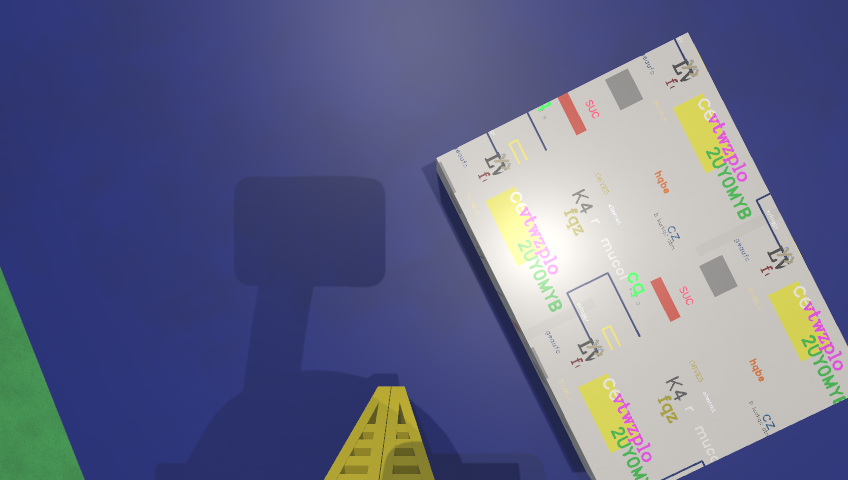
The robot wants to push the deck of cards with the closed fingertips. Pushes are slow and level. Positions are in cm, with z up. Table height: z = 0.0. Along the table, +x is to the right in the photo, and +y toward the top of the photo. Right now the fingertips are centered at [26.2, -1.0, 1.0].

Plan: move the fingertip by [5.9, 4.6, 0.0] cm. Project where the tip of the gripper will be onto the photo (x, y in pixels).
[616, 225]

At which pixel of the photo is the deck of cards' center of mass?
[633, 269]

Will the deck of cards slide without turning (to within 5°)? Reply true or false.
false

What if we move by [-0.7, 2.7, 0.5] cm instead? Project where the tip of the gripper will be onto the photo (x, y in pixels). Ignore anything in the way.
[361, 301]
